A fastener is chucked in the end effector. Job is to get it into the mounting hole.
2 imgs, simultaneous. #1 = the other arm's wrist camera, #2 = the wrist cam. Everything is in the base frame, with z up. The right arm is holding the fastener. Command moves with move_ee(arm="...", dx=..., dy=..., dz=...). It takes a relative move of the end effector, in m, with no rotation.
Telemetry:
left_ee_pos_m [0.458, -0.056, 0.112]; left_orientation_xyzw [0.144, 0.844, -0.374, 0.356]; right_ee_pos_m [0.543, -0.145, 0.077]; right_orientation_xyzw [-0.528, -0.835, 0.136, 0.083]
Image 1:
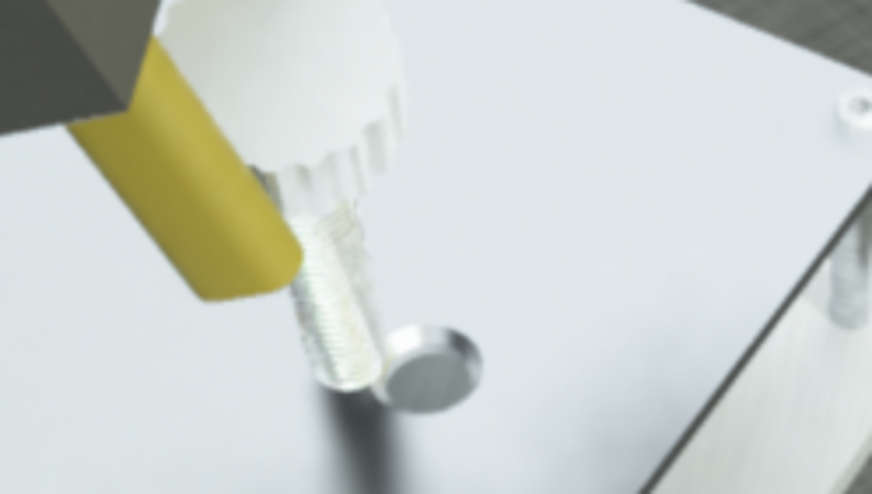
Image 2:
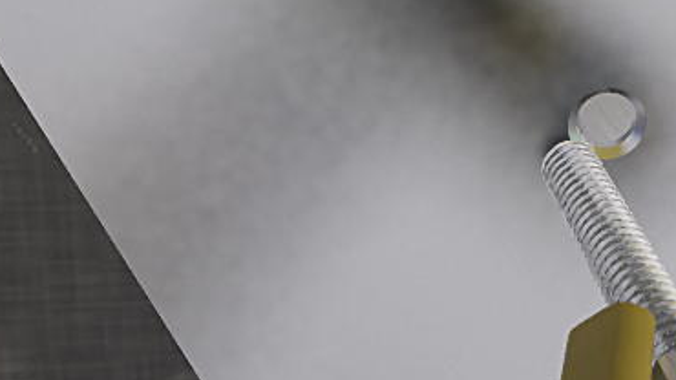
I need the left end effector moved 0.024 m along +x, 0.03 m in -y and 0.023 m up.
move_ee(arm="left", dx=0.024, dy=-0.030, dz=0.023)
